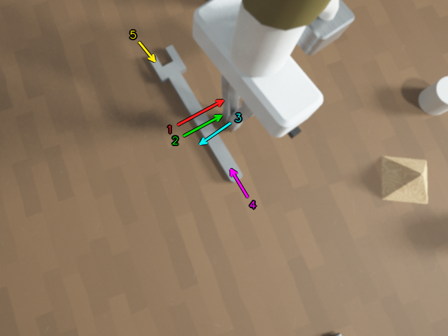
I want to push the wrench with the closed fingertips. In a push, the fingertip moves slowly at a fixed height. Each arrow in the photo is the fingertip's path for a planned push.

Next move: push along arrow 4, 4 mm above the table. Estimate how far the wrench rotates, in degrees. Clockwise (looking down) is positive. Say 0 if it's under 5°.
0
